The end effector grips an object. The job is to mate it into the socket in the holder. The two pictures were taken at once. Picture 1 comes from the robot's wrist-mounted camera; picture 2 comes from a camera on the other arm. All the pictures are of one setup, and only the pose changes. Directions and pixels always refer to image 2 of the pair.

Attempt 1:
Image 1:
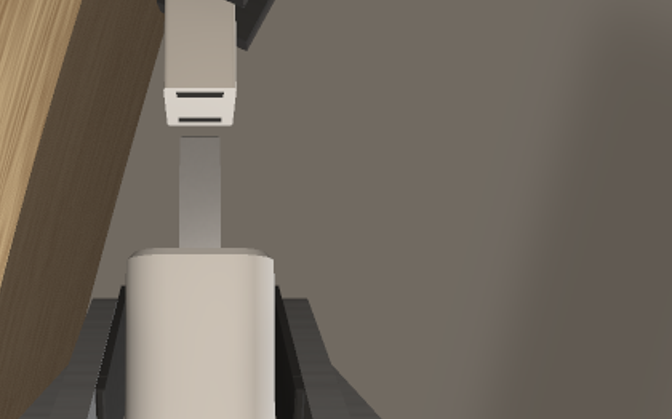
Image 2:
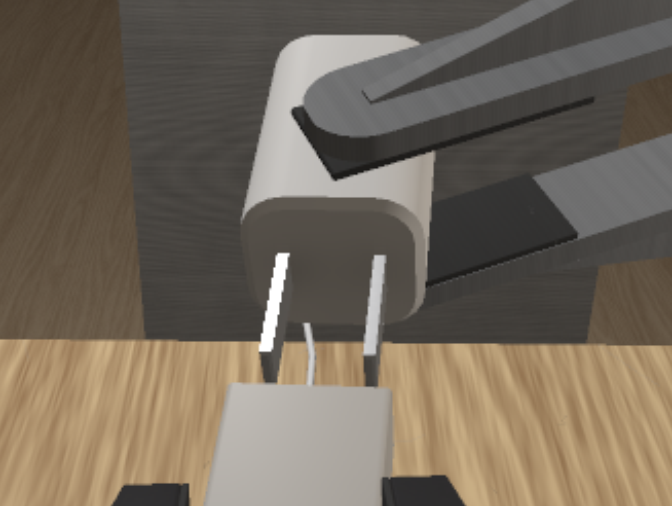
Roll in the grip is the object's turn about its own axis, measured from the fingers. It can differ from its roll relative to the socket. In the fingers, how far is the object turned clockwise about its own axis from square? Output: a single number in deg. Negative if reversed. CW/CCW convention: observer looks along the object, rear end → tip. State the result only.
0.0

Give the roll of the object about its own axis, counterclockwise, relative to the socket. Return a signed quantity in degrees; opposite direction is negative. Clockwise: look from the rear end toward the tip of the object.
0.0

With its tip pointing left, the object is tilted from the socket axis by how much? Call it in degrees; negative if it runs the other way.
0.0

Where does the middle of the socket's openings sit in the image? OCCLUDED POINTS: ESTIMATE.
[312, 417]

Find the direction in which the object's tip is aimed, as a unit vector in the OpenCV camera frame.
[-0.11, 0.76, -0.64]

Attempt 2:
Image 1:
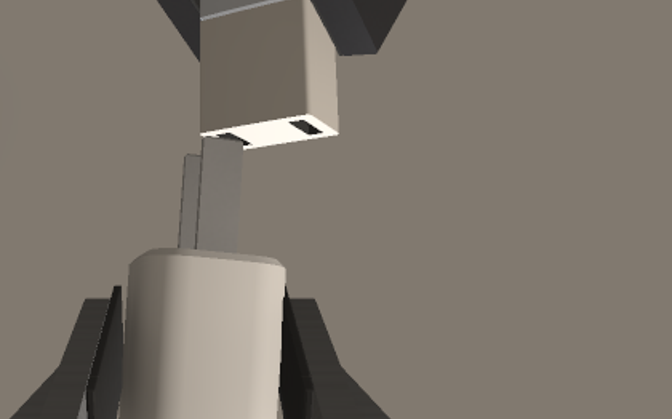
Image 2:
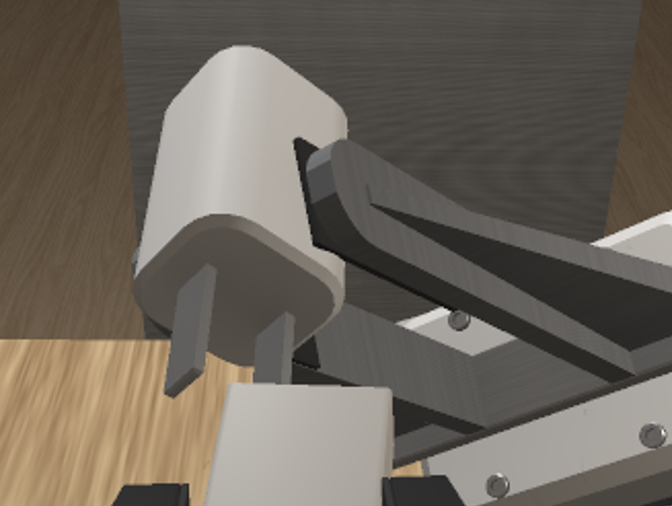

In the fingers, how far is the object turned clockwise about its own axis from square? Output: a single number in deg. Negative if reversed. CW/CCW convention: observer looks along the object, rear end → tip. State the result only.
+13.7

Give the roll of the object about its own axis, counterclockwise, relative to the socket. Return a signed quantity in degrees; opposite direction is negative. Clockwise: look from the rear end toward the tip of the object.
+44.1

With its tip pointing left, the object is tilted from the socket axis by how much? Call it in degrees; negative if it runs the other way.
-4.2

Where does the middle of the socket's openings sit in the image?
[312, 417]

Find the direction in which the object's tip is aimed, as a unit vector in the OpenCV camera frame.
[-0.03, 0.76, -0.65]

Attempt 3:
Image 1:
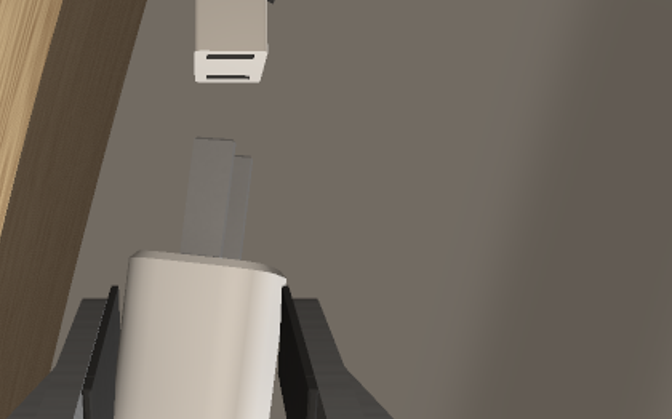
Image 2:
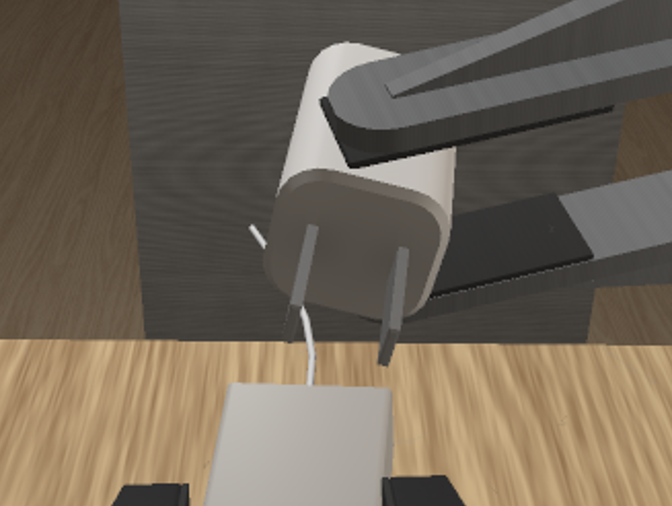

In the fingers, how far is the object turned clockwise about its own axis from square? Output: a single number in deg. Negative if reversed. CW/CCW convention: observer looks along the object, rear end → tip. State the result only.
-15.4

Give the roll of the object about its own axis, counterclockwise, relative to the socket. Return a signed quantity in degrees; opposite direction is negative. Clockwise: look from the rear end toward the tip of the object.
+15.4

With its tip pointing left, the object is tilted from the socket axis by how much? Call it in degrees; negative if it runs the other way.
+1.3

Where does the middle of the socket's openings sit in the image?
[312, 417]

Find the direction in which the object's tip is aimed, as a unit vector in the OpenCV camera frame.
[-0.12, 0.68, -0.72]

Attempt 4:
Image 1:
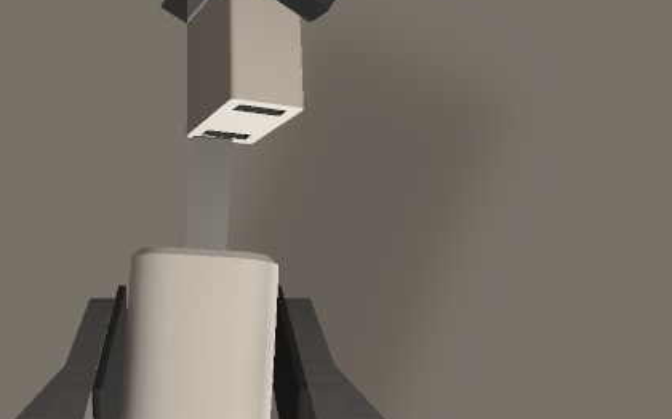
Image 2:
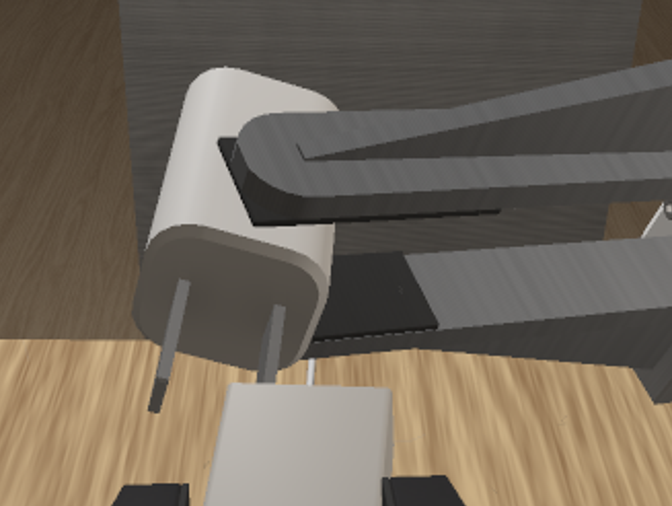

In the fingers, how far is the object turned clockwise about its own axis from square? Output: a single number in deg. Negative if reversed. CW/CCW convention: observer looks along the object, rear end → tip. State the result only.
0.0

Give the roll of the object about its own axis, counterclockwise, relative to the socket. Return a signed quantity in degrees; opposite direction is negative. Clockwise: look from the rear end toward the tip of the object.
+20.3

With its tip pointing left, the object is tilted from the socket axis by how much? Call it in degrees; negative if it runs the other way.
-1.5

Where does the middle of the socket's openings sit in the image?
[312, 417]

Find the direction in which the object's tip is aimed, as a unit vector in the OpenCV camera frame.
[-0.07, 0.73, -0.68]

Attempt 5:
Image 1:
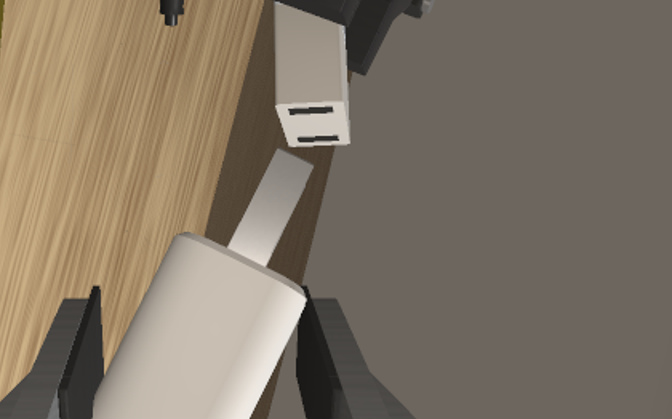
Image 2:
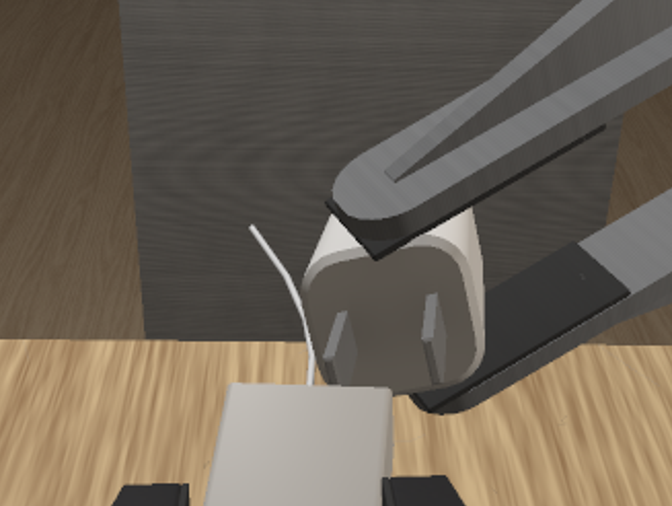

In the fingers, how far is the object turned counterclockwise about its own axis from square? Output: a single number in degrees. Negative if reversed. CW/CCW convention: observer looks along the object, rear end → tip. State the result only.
+1.6

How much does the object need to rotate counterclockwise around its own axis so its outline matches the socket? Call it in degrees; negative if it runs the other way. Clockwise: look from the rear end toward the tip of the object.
+12.8

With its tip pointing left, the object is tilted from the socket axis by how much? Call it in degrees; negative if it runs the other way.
+2.8

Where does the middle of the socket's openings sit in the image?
[312, 417]

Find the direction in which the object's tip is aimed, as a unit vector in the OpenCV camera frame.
[-0.12, 0.40, -0.91]

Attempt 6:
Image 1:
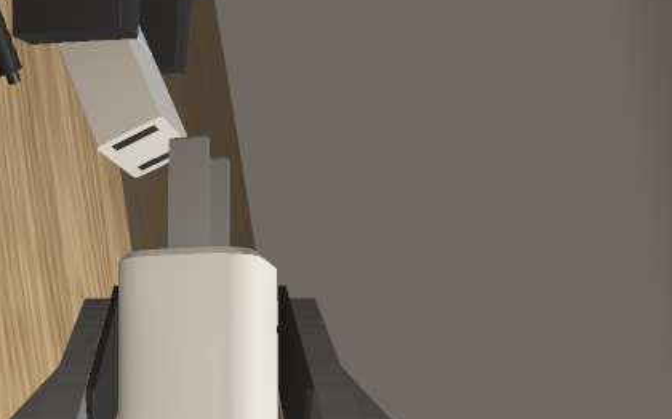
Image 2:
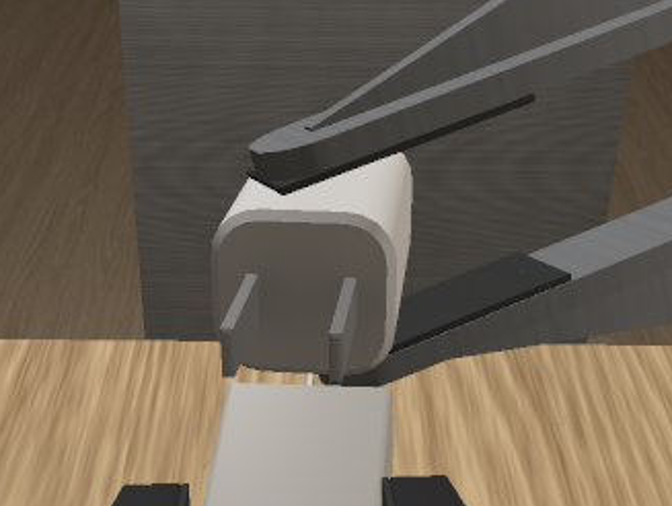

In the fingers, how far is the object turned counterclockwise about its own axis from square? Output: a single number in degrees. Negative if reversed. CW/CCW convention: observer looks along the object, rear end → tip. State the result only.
+15.7

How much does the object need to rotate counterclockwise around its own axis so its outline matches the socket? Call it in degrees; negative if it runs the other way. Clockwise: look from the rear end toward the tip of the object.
-1.3

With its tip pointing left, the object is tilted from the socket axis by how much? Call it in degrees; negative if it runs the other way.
+3.9

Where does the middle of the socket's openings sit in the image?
[312, 417]

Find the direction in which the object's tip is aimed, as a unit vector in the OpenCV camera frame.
[-0.12, 0.46, -0.88]
